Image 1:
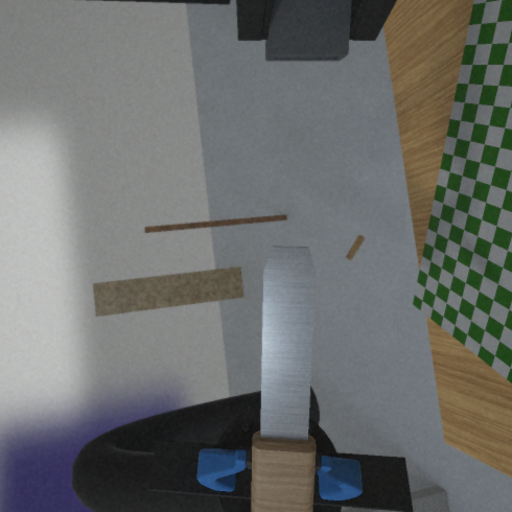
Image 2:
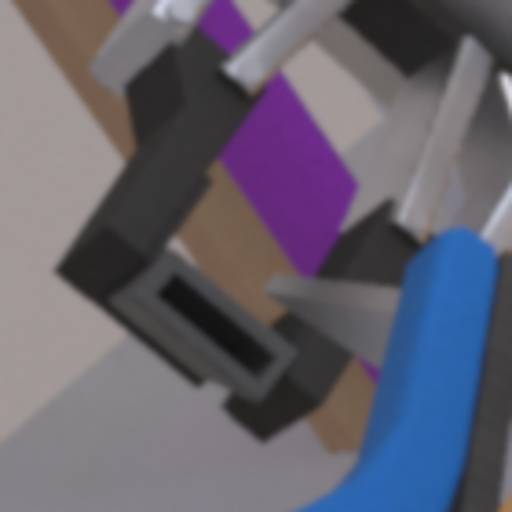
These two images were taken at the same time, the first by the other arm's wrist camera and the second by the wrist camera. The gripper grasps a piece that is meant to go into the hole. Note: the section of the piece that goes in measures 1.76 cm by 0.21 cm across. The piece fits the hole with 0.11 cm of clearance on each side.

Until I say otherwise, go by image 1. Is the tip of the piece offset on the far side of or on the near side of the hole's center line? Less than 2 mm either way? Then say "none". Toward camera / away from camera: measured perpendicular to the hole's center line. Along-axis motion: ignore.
Near side
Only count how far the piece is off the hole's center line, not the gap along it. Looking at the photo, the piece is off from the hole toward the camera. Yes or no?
Yes
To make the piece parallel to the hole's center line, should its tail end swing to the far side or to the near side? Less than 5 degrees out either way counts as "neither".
neither
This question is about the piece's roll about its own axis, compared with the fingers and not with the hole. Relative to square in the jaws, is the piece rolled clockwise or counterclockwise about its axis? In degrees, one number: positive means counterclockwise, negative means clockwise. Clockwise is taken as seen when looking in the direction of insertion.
0.0
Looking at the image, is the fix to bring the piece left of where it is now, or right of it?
The fix is to bring it right.
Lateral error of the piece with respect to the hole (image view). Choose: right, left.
Left
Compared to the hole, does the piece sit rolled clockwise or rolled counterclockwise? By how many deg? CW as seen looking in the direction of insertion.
Counterclockwise, 6.3 degrees
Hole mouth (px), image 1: (305, 58)
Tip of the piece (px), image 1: (290, 246)
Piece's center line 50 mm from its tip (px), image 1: (285, 380)
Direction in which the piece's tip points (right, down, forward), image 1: [0.00, -0.98, -0.21]
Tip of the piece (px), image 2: (317, 323)
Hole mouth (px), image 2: (217, 326)
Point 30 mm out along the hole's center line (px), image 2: (264, 340)
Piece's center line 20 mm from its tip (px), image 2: (369, 334)
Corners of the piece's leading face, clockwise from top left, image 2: (274, 288), (365, 348), (360, 357), (269, 297)
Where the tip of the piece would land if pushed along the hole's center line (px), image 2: (210, 299)
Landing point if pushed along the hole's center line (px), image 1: (296, 57)
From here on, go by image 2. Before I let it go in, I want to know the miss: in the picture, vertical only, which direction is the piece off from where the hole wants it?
Up
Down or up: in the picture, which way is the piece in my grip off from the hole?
up
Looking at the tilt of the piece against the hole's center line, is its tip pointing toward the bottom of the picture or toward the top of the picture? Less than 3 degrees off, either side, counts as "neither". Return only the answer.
neither
